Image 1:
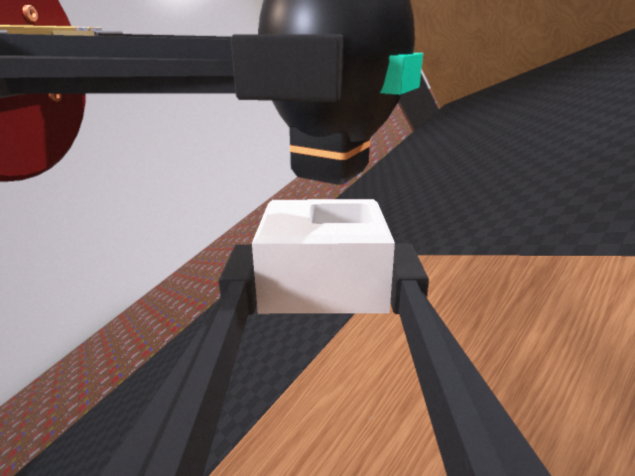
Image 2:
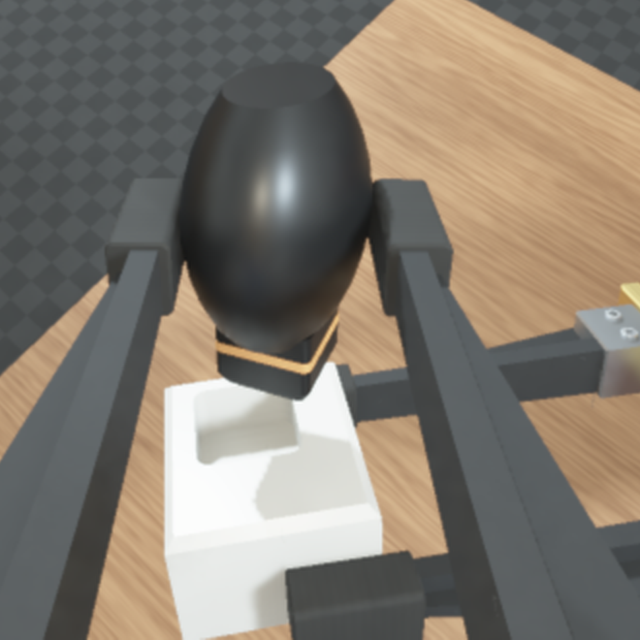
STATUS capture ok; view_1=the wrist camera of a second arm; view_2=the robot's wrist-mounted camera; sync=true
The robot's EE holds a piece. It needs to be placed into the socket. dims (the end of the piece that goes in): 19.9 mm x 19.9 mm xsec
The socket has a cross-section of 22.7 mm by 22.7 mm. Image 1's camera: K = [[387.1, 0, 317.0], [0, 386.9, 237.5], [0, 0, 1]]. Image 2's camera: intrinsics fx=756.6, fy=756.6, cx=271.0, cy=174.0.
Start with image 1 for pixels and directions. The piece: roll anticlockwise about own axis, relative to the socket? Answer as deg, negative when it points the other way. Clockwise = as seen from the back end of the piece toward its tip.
-29
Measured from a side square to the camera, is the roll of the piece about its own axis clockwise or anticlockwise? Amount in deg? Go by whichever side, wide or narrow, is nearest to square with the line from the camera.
28° clockwise
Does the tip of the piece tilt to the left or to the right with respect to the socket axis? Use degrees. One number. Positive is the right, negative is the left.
-1
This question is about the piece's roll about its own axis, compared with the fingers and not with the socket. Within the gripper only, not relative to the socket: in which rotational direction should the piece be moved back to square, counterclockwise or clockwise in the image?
Counterclockwise
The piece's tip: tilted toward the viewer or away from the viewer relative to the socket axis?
Away
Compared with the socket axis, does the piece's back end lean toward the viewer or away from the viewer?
Toward
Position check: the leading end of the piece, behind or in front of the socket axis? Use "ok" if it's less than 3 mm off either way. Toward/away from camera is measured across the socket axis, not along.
In front
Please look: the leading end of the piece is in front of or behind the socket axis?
In front
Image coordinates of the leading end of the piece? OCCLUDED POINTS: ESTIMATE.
(330, 173)
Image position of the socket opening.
(339, 212)
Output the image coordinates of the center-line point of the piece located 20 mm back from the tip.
(331, 111)
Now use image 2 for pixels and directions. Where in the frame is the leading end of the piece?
(278, 365)
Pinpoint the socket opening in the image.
(245, 419)
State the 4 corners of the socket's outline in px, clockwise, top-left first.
(192, 392), (288, 377), (304, 450), (196, 467)
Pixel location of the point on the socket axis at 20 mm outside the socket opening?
(235, 348)
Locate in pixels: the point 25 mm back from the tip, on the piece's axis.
(279, 262)
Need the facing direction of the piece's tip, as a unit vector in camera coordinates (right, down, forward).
[0.00, 0.91, 0.42]
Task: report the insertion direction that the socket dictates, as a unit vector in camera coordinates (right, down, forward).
[0.09, 0.89, 0.44]
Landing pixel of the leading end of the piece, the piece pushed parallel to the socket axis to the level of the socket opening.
(284, 426)
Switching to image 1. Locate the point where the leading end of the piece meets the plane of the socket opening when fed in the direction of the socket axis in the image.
(330, 220)
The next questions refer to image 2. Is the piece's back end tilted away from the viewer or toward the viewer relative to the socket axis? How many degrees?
1° away
